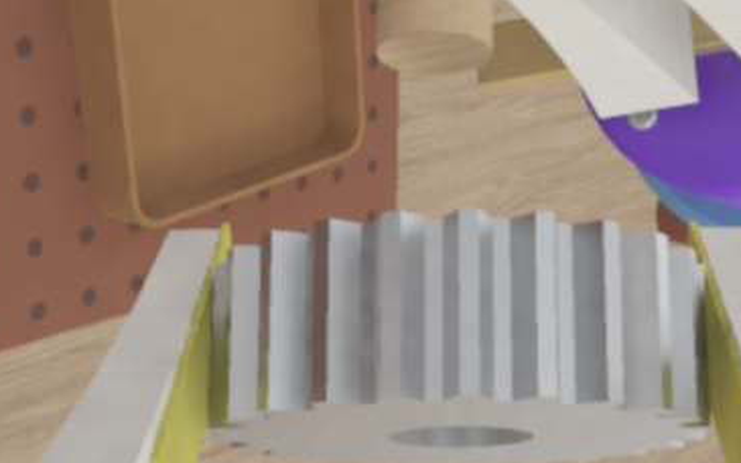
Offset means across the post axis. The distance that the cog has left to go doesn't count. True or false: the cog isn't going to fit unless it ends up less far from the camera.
True
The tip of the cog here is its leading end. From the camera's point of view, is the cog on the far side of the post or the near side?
The far side
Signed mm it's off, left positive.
-2.2 mm
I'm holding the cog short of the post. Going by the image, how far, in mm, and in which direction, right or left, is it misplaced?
2.2 mm, right
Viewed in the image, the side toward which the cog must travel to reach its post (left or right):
Left
